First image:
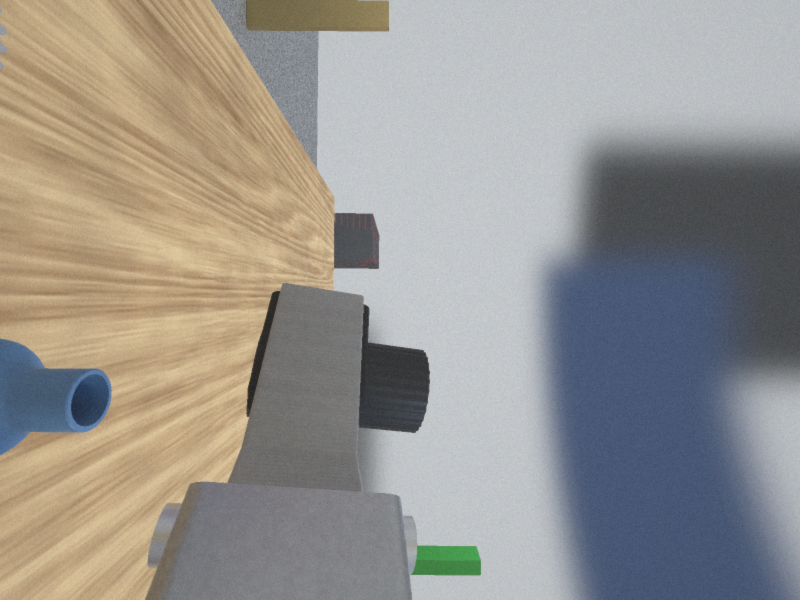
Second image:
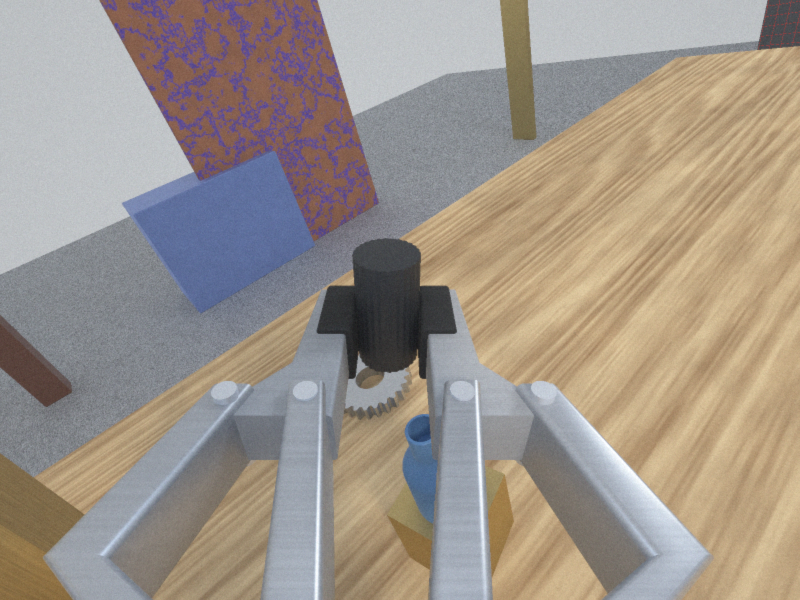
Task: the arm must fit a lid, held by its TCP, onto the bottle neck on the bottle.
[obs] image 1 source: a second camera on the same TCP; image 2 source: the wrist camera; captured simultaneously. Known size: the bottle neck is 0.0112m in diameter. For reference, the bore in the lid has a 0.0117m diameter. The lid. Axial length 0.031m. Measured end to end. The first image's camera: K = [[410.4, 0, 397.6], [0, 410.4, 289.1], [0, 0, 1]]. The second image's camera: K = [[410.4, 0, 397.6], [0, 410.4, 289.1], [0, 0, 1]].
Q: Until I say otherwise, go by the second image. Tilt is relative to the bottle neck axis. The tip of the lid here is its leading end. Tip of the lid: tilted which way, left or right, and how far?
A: 14.3° to the left
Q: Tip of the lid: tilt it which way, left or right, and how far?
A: 14.3° to the right
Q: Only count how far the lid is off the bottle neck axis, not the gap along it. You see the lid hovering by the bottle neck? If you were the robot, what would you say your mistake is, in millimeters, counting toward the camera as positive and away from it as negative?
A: -5 mm
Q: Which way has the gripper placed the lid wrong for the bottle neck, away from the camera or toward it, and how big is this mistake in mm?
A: Away from the camera, 5 mm.
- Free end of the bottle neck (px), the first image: (91, 399)
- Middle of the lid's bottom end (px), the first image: (256, 371)
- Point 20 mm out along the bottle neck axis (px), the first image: (201, 400)
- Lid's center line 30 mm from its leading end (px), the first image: (413, 389)
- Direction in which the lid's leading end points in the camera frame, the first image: [-0.97, -0.16, -0.20]
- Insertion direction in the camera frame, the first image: [-1.00, -0.01, 0.00]
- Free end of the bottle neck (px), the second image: (422, 428)
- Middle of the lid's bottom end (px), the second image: (388, 351)
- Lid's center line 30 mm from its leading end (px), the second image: (386, 256)
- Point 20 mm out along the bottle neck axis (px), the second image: (406, 385)
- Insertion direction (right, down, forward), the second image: [0.25, 0.79, 0.56]
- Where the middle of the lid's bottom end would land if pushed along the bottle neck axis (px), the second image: (413, 417)
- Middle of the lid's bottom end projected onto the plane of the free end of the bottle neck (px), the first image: (95, 370)
